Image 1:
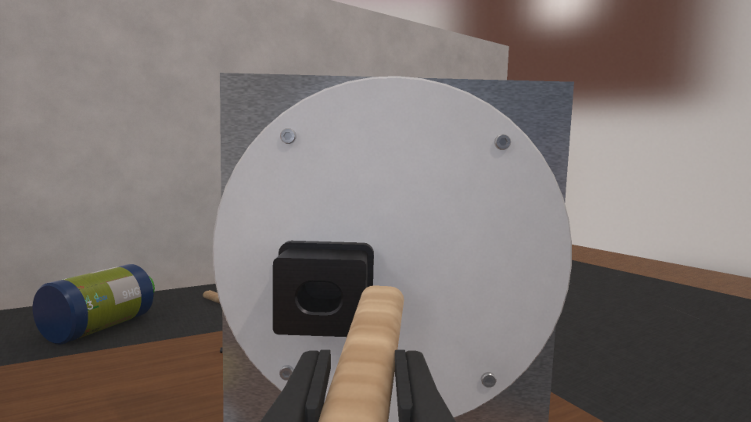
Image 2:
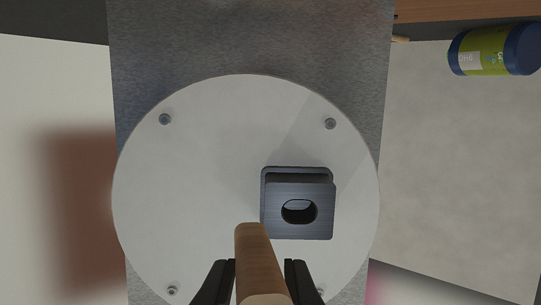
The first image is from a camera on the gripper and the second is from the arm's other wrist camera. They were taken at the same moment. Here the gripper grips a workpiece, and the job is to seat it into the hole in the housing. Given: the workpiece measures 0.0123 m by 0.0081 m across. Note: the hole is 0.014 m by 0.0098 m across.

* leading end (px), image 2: [250, 232]

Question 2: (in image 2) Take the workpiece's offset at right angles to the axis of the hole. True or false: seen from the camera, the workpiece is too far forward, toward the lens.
False

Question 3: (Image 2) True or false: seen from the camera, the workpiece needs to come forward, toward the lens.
True
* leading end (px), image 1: [382, 298]
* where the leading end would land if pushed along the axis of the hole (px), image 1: [382, 287]
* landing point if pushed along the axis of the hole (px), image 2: [251, 220]
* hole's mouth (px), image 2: [299, 211]

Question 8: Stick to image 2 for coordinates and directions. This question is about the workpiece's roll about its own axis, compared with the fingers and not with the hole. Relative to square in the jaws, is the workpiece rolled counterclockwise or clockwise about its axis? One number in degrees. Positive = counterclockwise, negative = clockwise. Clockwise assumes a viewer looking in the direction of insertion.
0
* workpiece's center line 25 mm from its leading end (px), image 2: [255, 257]
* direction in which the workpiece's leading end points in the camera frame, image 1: [0.12, -0.26, 0.96]
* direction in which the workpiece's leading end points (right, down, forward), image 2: [-0.12, -0.06, 0.99]

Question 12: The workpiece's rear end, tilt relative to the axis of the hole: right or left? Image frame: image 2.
right
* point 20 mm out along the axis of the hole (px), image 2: [305, 234]

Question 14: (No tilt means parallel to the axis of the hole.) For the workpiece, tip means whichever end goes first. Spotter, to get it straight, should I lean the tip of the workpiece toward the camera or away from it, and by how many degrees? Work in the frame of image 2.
Toward the camera, 9°
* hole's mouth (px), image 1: [319, 297]
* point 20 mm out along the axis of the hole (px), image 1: [307, 321]
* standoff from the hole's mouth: 11.4 mm
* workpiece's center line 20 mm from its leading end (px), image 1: [373, 337]
